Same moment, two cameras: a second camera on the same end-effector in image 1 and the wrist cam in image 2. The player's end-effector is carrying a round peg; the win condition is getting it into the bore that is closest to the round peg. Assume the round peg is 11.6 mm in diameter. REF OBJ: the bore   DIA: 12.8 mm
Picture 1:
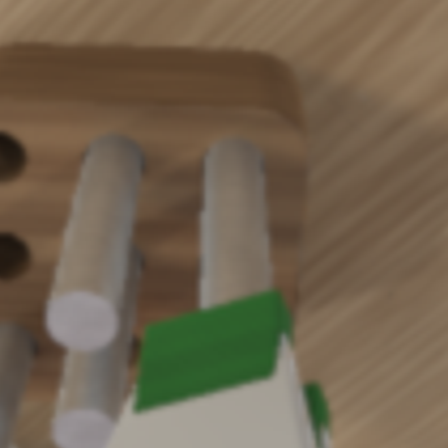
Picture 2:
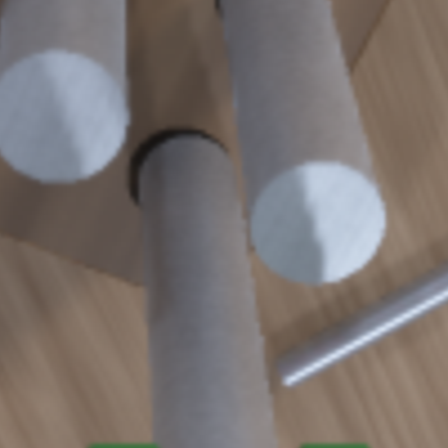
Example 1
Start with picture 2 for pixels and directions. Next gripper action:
Move the round peg 1 mm left and 1 mm towards the camera. Then slide it straight in.
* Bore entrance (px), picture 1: x=233, y=166
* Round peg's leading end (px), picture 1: x=233, y=162
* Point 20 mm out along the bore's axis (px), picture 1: x=233, y=214
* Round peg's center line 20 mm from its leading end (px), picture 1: x=234, y=208
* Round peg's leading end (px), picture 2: x=187, y=181
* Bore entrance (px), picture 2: x=180, y=176
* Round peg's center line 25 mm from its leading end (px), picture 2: x=198, y=284
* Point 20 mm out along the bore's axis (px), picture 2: x=185, y=255
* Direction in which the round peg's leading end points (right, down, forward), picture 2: [-0.02, -0.59, 0.81]
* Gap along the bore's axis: 0 mm
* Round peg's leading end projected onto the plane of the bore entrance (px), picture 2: x=187, y=180
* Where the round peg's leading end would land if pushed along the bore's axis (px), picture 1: x=233, y=161

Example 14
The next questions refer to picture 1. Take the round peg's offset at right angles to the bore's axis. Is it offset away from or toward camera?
Toward
